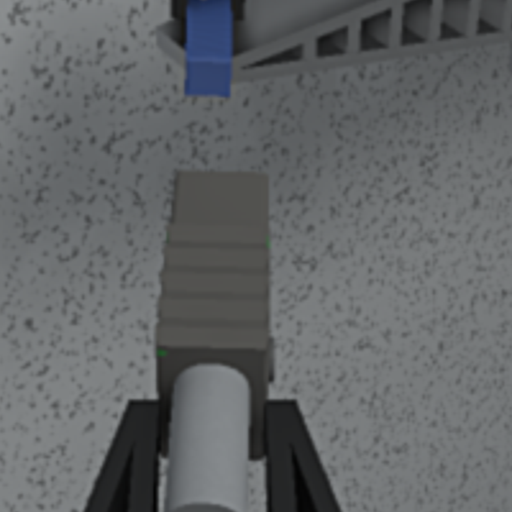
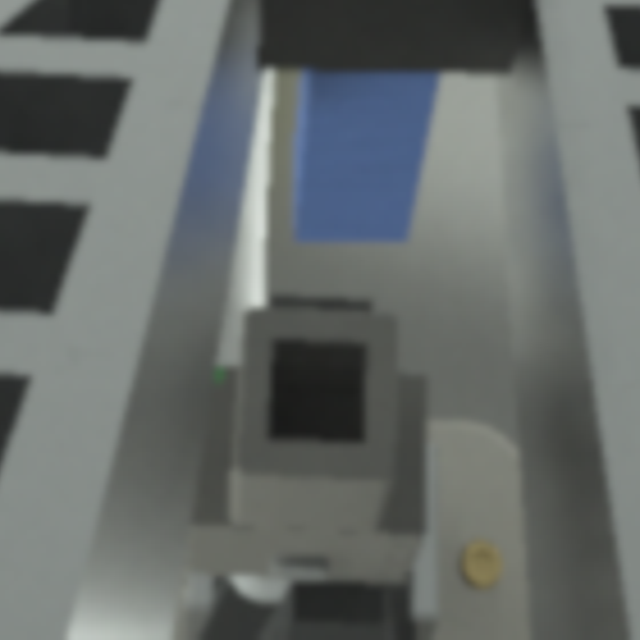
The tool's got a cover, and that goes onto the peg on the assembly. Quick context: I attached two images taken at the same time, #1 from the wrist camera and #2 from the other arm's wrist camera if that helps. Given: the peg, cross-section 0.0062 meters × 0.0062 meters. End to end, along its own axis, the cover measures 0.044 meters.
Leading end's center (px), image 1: (221, 206)
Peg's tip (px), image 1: (208, 78)
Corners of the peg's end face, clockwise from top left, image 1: (185, 58), (232, 60), (230, 98), (184, 97)
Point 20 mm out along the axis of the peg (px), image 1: (207, 171)
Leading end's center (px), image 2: (317, 390)
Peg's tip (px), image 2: (350, 190)
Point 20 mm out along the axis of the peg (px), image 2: (331, 325)
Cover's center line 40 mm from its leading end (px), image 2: (295, 542)
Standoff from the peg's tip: 27.0 mm
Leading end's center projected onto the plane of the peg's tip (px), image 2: (340, 218)
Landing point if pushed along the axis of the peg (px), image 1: (220, 75)
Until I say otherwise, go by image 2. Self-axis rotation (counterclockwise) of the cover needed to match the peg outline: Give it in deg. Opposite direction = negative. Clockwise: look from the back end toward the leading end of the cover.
-2
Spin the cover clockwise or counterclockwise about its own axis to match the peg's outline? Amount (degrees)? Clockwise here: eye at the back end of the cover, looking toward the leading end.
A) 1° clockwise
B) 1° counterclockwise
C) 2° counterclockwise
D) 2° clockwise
D
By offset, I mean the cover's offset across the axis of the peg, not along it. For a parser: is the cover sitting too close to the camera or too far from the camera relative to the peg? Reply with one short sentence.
It is too close to the camera.
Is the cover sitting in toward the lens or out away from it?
in
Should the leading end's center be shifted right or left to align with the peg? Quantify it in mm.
Right, 0.3 mm
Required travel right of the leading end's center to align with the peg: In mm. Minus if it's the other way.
0.3
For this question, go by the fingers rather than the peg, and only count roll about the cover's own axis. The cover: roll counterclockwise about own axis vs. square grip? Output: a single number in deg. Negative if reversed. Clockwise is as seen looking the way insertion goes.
0
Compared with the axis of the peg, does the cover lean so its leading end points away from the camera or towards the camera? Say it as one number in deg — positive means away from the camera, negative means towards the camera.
-2
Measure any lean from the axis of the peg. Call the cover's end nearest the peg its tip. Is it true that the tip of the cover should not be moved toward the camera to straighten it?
Yes
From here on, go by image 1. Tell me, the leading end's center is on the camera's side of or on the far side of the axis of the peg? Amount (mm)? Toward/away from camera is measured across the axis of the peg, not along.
Camera's side, 0.5 mm
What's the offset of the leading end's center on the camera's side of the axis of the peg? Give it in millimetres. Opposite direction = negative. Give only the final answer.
0.5
